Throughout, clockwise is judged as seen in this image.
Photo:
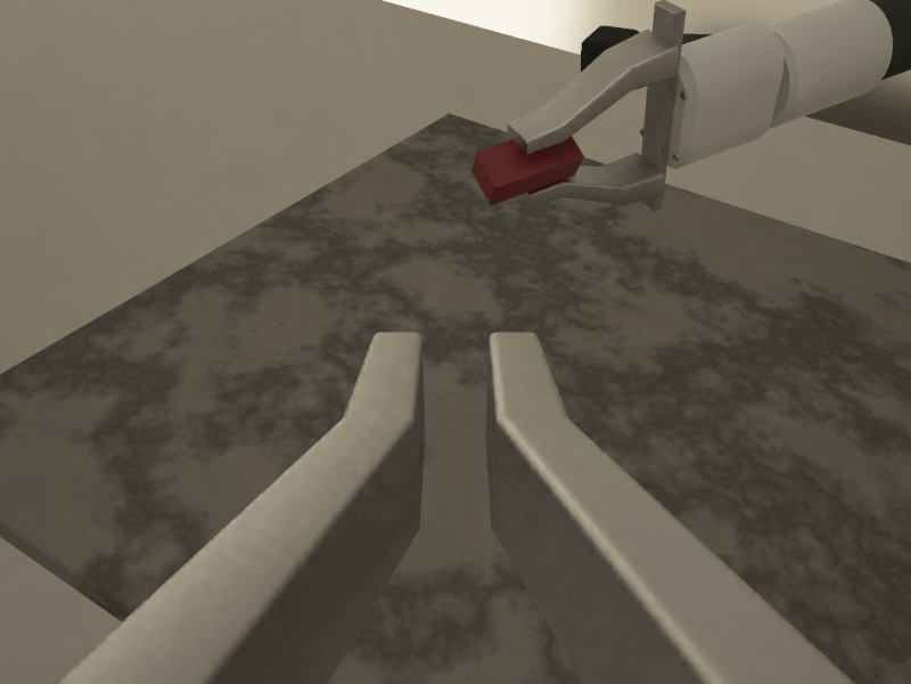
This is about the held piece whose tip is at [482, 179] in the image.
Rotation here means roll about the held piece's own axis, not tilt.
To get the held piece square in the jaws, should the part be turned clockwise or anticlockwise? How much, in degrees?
27 deg anticlockwise
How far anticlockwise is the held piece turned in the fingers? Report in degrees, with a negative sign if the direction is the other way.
-27
